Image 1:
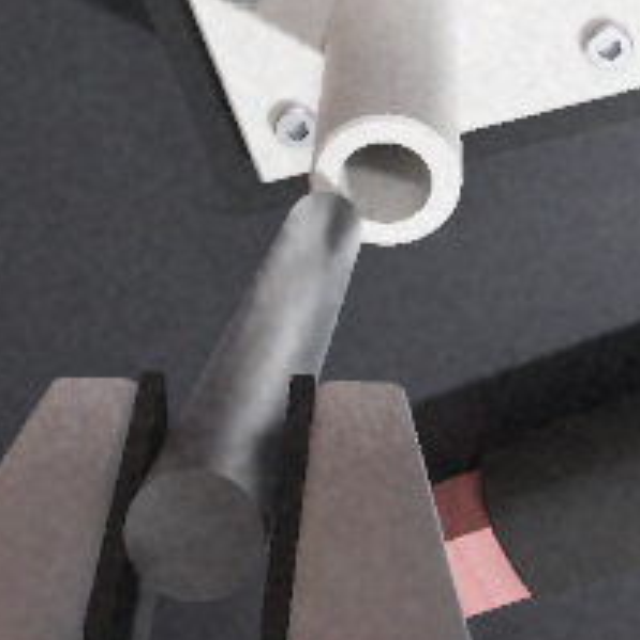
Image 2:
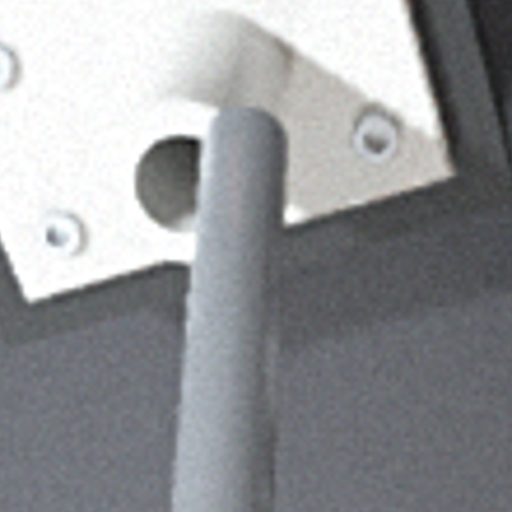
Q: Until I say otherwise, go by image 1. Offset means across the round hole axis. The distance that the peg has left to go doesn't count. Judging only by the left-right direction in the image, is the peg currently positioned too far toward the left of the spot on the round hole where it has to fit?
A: Yes
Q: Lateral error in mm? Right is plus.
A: -4.4 mm
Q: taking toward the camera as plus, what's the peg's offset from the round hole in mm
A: -3.9 mm
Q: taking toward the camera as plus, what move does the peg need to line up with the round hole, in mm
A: +3.9 mm
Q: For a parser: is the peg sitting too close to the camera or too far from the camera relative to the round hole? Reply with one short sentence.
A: It is too far from the camera.
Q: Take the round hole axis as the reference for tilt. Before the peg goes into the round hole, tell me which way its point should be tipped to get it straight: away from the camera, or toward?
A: Toward
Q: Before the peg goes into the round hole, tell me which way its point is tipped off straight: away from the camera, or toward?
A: Away
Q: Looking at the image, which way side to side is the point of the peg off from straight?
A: Right
